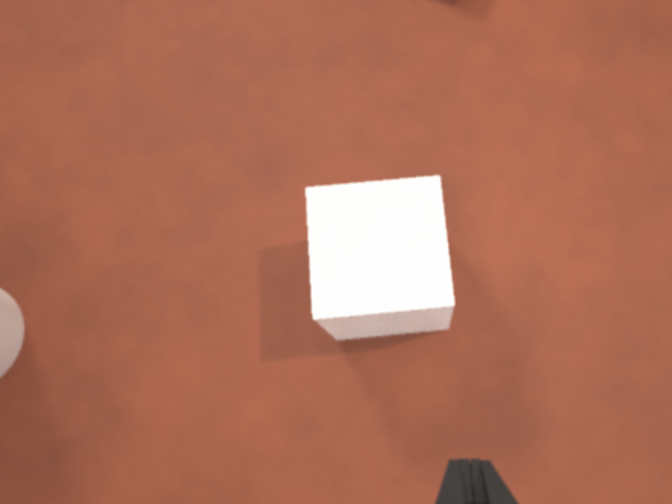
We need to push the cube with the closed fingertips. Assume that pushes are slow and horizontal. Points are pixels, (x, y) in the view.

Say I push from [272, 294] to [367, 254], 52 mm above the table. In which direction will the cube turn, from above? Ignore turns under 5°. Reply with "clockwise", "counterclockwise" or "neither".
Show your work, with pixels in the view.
In the view, it goes mostly right.
The center of mass is at [383, 264]. Projected to the push's height, it's at [380, 251].
The push's line passes through the center of mass.
Pushing right, through the center of mass, slides it with almost no turn.
Answer: neither
